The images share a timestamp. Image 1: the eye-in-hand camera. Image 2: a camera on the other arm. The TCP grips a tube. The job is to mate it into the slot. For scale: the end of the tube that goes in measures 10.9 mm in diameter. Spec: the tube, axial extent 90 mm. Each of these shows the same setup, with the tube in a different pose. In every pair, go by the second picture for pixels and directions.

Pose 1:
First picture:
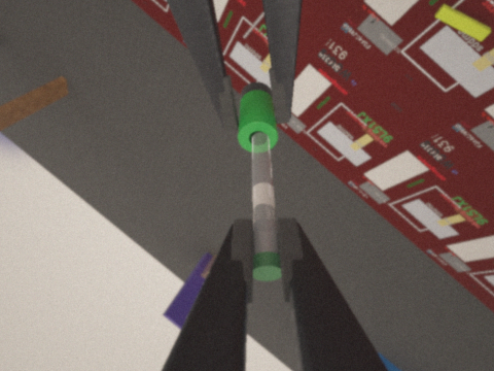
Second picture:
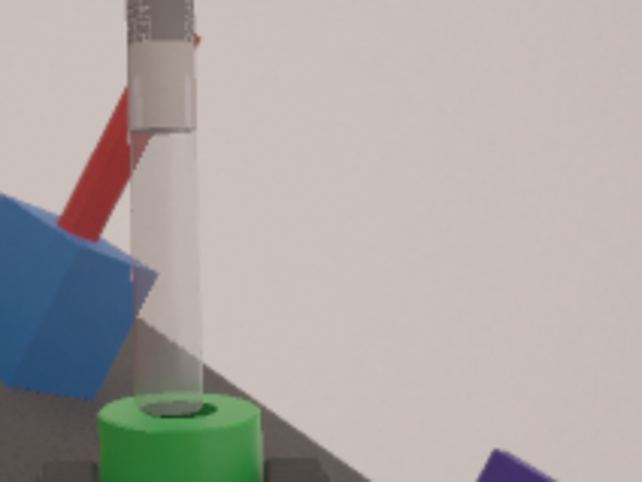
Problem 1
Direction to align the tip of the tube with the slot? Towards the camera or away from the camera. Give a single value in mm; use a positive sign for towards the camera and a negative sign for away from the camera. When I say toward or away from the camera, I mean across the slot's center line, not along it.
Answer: -0.1

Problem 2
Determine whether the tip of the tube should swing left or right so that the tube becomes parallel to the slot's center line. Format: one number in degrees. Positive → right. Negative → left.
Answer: 0

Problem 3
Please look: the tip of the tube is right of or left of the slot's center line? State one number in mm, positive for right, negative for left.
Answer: -1.6

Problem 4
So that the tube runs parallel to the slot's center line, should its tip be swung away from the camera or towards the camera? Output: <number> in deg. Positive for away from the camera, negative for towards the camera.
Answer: 0

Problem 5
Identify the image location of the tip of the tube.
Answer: (169, 408)

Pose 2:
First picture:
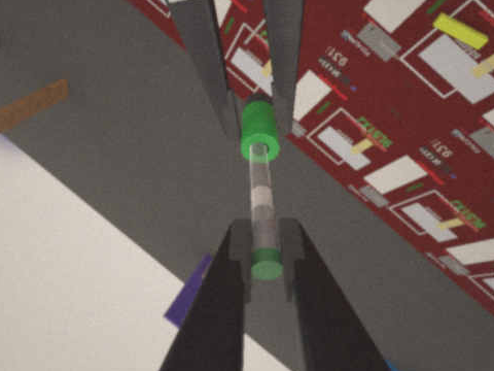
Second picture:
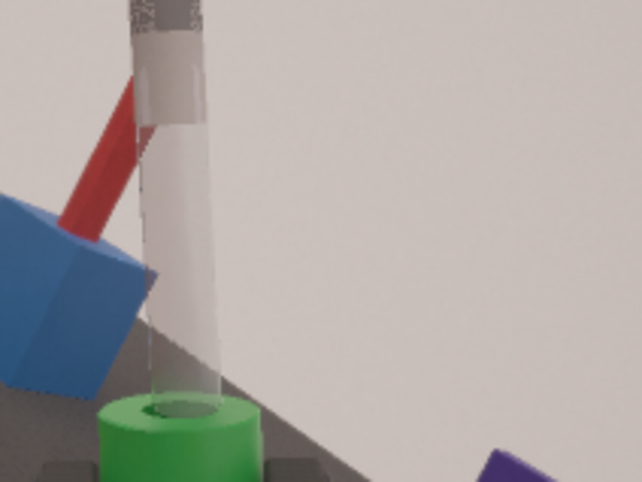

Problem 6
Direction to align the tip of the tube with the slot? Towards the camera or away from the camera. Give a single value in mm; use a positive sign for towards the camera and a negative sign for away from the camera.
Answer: -2.1

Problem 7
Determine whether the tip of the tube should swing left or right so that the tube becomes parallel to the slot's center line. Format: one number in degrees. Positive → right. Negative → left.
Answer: -2

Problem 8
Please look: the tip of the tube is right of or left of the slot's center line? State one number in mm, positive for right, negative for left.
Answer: 1.3

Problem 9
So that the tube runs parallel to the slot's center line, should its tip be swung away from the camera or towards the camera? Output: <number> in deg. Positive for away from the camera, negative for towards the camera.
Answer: -6

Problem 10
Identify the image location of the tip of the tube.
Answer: (187, 407)

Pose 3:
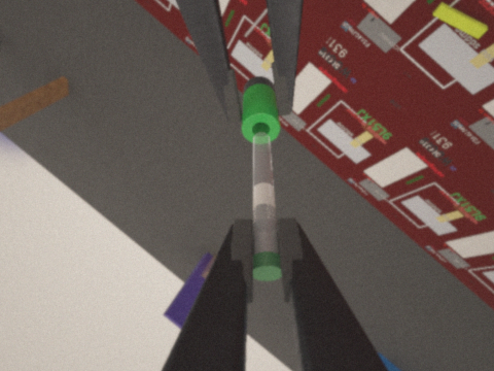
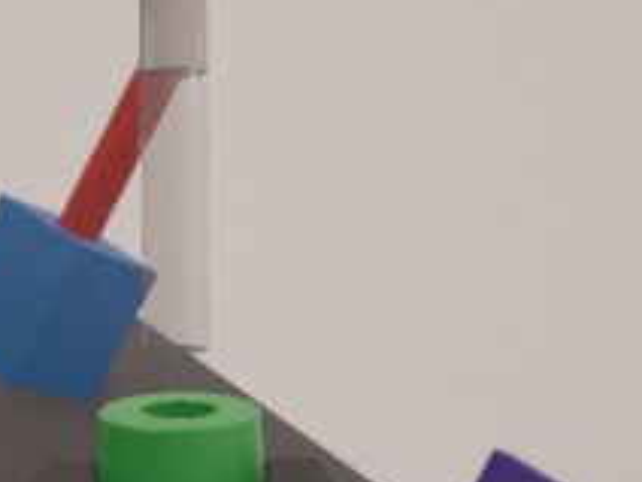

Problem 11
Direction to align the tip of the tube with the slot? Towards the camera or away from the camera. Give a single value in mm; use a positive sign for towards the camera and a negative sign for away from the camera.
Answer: 0.0

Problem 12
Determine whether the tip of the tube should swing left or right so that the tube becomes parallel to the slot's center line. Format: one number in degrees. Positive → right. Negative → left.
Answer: 0

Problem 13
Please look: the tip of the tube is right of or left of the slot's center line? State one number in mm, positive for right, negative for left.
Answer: 0.0

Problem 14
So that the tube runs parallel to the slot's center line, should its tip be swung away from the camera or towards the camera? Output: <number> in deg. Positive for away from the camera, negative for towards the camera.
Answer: 0

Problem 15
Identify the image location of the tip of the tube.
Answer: (178, 349)

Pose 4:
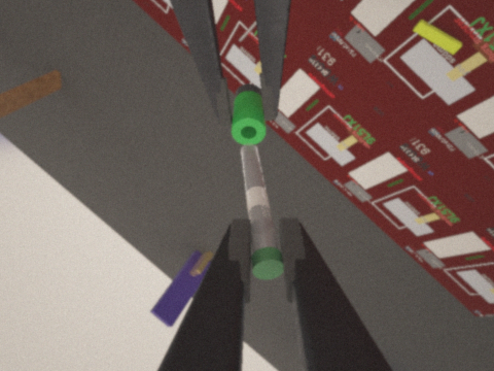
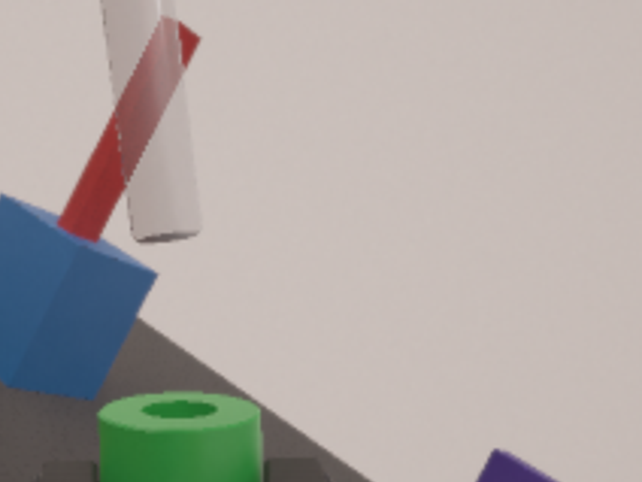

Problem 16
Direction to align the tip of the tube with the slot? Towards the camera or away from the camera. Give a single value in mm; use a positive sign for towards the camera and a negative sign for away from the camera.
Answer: -6.7

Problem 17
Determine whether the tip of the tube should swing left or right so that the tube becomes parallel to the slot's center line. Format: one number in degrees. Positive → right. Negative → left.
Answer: -6

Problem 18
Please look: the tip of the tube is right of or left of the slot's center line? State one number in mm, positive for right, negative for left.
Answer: -1.4

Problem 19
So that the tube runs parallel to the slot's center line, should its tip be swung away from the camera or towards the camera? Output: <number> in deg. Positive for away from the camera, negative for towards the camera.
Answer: -7

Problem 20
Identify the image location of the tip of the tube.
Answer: (167, 237)

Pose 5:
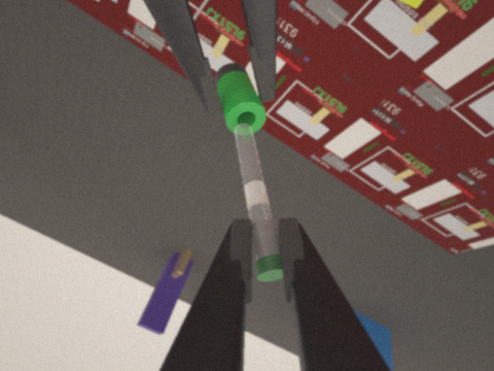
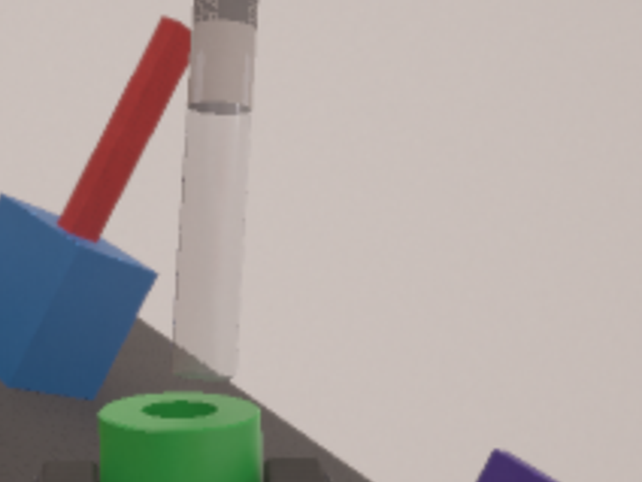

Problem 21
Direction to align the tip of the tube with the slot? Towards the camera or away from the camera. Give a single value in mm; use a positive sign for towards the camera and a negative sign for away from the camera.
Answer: 3.2

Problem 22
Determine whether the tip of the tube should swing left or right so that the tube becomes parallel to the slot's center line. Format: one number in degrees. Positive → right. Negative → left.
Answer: 5

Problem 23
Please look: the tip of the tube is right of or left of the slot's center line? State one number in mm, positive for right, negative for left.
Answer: 3.9

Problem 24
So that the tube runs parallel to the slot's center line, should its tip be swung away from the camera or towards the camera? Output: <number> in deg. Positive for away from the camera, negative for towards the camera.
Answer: 4

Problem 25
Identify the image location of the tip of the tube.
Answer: (203, 375)
